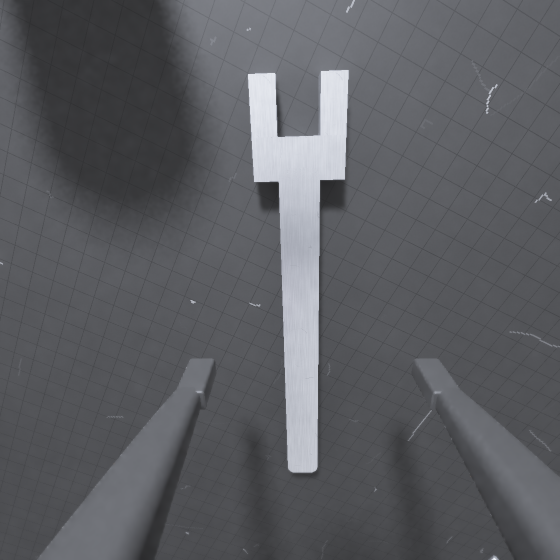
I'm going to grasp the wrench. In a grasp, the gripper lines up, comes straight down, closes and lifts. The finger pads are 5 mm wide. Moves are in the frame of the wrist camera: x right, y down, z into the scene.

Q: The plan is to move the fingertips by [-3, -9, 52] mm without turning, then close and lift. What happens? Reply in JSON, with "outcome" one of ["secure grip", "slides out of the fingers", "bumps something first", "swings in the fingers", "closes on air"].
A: {"outcome": "secure grip"}
